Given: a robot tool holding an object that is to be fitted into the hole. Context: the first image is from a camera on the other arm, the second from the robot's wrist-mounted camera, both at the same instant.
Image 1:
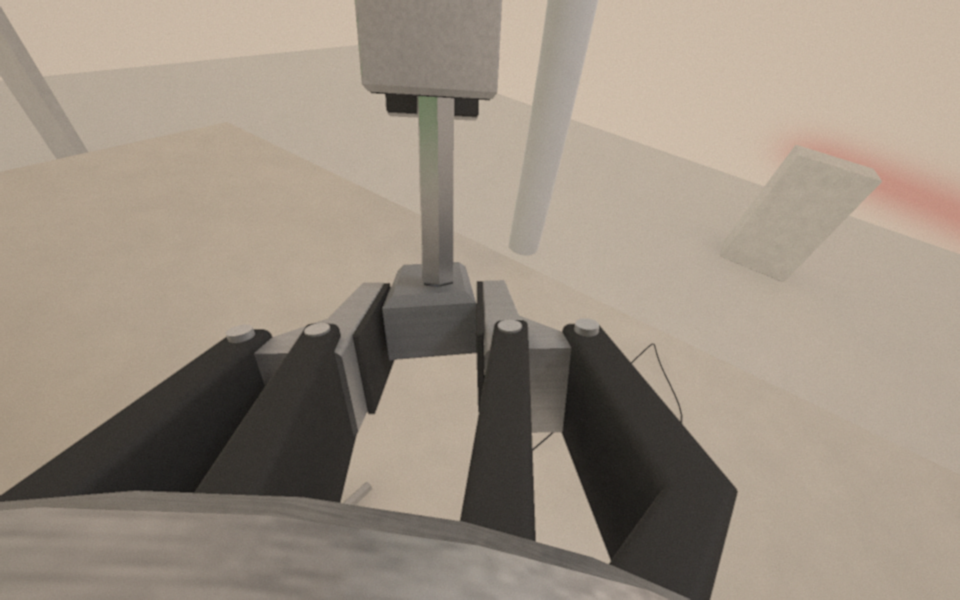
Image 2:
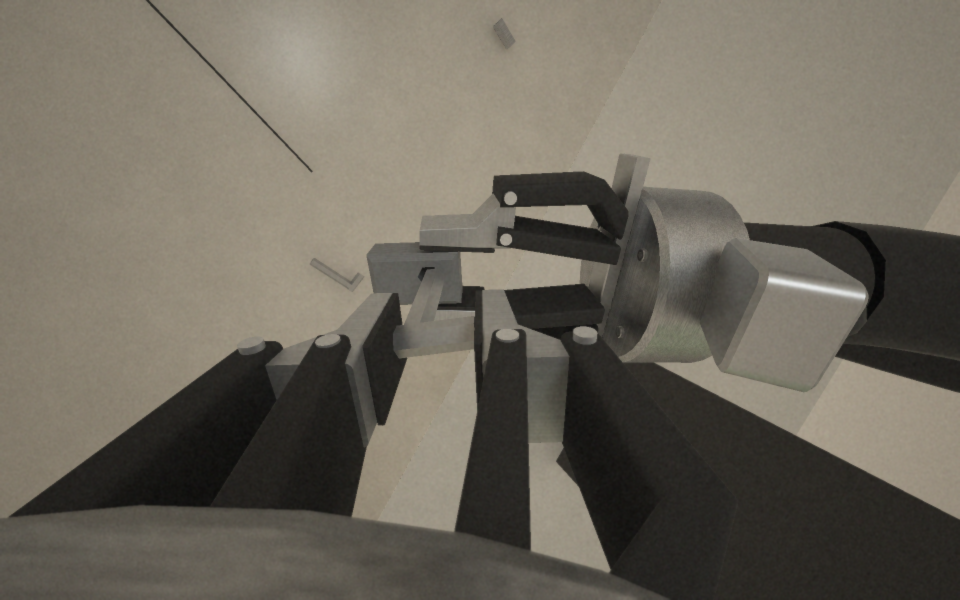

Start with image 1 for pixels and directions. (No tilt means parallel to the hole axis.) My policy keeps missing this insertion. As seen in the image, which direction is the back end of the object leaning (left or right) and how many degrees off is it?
Right, 3 degrees
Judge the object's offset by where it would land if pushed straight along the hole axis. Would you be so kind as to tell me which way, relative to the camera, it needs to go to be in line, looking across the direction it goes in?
Away from the camera
